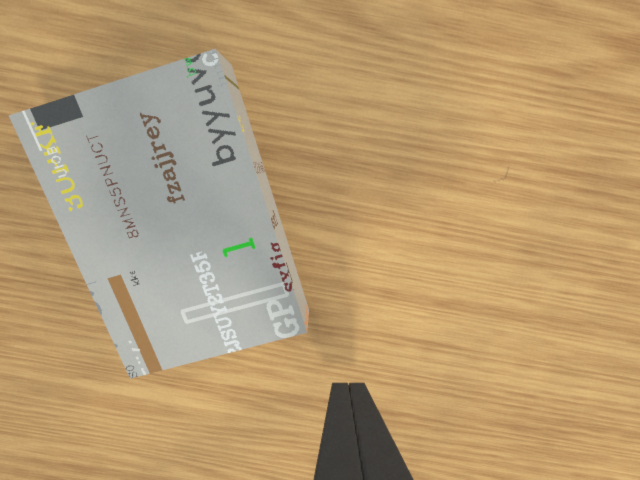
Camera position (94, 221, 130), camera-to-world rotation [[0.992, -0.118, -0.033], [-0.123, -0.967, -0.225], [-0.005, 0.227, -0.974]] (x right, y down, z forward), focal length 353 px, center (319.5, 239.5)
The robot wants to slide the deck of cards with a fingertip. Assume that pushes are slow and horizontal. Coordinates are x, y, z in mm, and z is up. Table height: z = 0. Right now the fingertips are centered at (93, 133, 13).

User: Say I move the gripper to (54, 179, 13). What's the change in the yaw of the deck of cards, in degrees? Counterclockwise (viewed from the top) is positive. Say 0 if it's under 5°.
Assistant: 0

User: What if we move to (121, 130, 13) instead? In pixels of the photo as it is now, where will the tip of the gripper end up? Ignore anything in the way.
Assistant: (423, 395)

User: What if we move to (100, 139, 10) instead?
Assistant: (363, 374)

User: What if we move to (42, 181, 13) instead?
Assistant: (188, 291)

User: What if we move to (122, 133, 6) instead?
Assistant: (418, 375)

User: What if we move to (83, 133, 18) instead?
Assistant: (321, 407)
